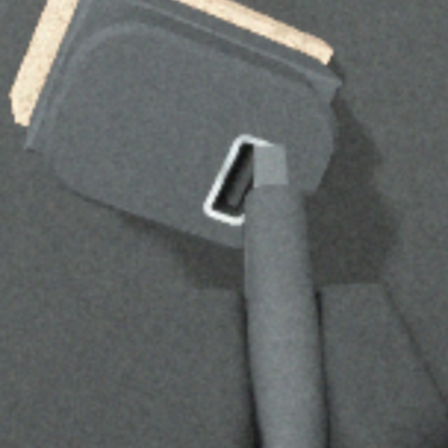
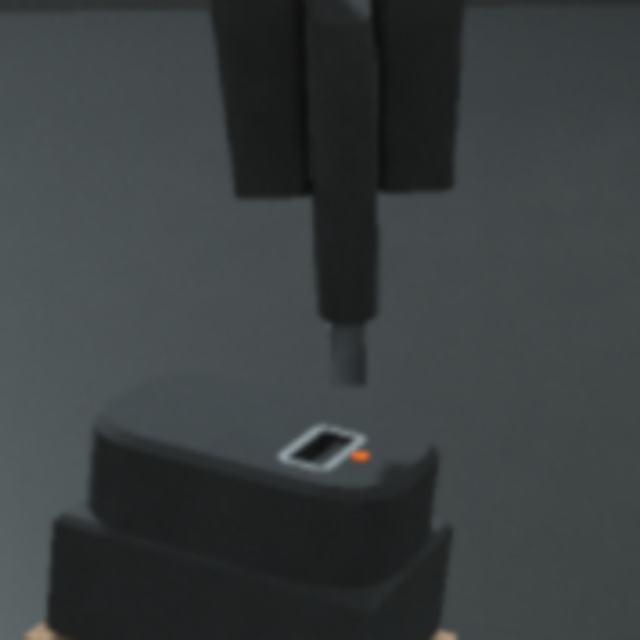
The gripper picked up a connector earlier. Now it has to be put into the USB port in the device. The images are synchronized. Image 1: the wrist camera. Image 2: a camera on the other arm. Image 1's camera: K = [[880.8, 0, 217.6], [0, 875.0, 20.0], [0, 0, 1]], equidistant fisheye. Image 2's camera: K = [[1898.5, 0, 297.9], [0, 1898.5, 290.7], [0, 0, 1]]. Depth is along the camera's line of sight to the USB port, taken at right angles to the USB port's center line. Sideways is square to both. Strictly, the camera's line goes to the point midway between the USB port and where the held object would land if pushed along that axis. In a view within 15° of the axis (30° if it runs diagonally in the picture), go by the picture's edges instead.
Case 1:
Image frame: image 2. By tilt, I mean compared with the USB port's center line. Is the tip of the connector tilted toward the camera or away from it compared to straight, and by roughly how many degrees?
Away from the camera, 17.9°
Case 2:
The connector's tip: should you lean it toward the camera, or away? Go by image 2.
toward
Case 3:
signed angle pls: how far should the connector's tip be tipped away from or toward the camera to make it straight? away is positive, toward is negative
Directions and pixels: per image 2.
-17.9°
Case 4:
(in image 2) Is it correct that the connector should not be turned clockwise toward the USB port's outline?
No
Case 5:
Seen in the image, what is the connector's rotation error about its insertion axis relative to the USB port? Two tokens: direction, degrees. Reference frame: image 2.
anticlockwise 26.5
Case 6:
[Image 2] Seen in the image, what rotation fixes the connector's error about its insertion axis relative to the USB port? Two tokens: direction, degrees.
clockwise 26.5
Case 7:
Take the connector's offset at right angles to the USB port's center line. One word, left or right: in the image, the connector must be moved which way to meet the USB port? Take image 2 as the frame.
left
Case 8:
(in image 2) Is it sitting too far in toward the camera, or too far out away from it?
Too far out away from it
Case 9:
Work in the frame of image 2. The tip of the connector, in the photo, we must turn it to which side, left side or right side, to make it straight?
left
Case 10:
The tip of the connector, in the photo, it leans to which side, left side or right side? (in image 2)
right
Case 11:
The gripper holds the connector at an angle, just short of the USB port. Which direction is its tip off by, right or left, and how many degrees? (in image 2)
Right, 6.3 degrees
